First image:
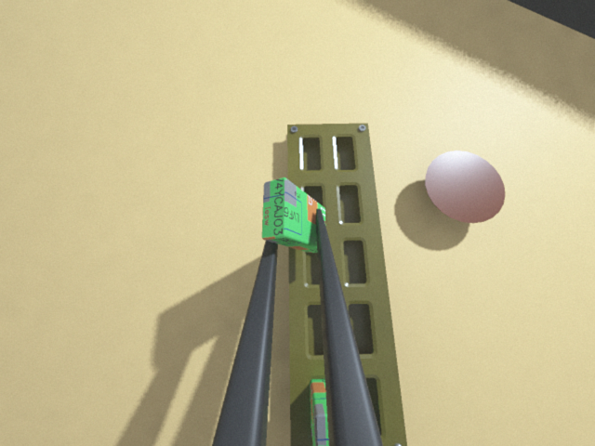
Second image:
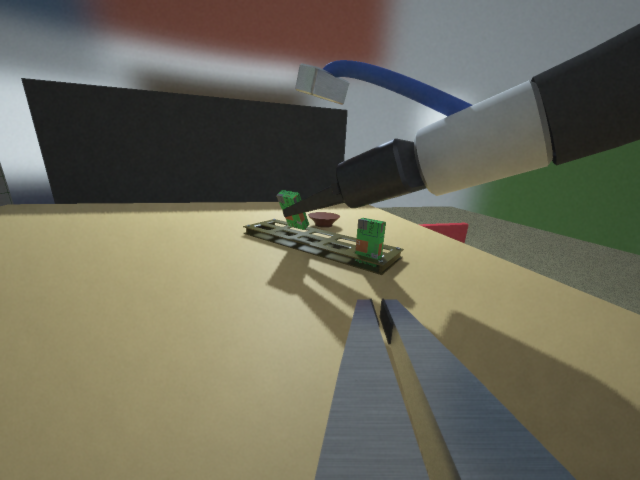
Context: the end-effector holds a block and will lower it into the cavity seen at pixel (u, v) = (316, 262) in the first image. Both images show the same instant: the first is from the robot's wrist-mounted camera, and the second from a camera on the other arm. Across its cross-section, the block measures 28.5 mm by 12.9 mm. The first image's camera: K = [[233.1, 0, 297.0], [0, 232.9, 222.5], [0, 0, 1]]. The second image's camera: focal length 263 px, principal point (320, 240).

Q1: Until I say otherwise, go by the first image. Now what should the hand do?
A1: Swing the block's upper end 28° to the right, pivoting on its tip. Move the block 18.7 mm toward the bottom of the picture. Then guide it straight in.

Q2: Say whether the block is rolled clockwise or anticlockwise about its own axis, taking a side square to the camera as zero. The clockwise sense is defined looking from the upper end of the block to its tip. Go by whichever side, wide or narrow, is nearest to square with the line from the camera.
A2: Anticlockwise
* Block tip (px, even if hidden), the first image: (316, 230)
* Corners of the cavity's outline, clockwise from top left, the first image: (305, 241), (325, 240), (327, 284), (306, 285)
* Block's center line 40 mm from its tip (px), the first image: (284, 213)
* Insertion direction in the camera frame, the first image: [0.00, 0.27, 0.96]
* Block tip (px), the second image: (298, 225)
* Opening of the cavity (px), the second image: (309, 238)
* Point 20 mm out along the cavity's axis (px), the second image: (310, 224)
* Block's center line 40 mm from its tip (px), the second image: (289, 200)
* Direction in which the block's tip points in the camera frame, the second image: [0.23, 0.73, 0.64]
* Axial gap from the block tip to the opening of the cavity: 14.5 mm
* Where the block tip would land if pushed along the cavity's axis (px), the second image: (298, 236)
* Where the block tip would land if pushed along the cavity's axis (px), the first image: (315, 235)

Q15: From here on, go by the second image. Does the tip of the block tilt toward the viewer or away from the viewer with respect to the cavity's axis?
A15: Away
